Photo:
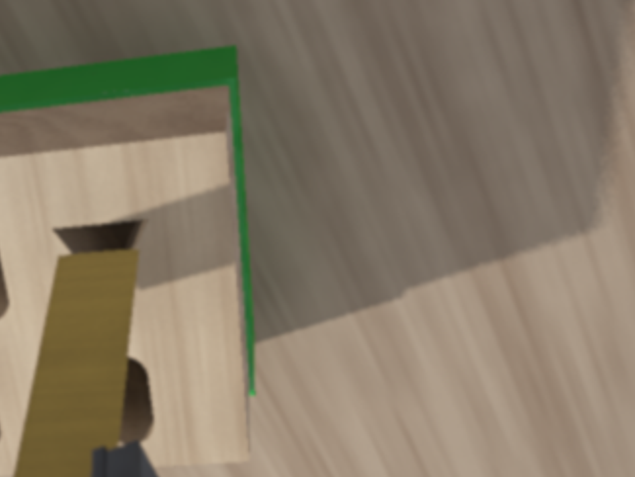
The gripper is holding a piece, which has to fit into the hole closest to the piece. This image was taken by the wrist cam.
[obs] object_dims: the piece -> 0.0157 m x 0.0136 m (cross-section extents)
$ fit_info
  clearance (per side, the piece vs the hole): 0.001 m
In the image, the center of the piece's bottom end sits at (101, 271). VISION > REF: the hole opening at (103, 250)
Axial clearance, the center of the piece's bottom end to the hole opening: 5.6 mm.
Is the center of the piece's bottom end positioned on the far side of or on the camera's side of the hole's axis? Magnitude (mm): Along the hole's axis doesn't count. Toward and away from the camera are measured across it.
Far side, 1.8 mm

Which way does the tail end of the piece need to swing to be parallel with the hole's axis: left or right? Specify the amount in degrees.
Left, 3.8°

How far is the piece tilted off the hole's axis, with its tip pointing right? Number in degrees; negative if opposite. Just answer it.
-3.8

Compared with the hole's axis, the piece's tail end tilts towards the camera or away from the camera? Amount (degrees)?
Away, 8.3°

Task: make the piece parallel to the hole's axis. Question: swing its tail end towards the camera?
Yes

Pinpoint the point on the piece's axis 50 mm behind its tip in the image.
(76, 444)

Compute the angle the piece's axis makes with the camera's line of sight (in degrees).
33.1°

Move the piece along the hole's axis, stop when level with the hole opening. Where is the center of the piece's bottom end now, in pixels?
(105, 260)
